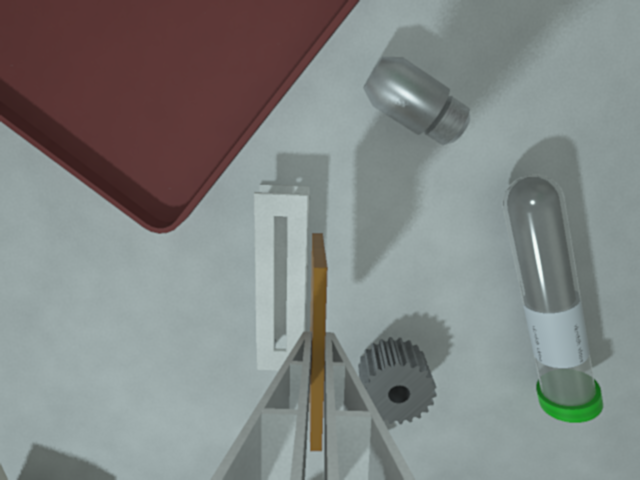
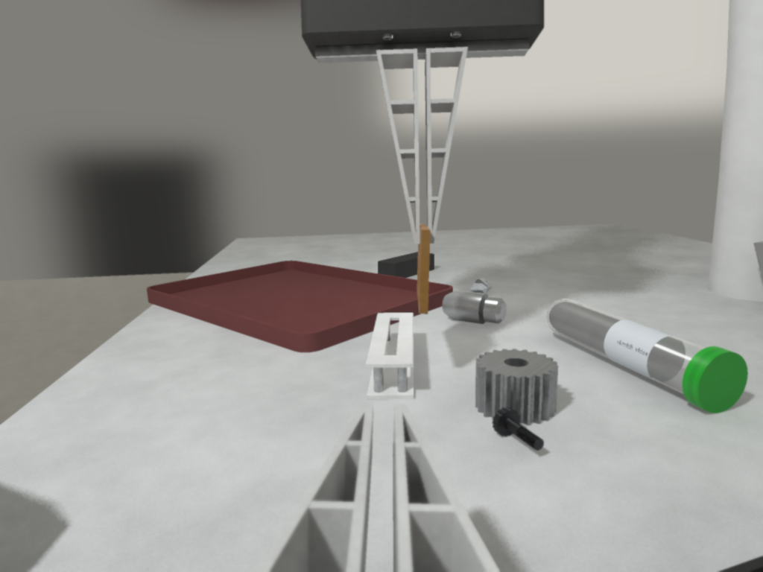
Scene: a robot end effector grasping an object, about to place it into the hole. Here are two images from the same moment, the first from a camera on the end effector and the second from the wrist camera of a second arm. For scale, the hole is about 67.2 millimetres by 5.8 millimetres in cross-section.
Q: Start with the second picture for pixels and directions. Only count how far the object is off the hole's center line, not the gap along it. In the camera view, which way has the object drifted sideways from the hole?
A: To the right
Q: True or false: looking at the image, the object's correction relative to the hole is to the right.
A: False
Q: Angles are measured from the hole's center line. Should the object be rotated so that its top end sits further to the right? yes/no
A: no
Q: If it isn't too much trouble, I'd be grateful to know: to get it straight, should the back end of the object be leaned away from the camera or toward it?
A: Toward
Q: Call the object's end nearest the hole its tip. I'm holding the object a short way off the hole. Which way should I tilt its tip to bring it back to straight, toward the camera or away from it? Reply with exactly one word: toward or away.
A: away
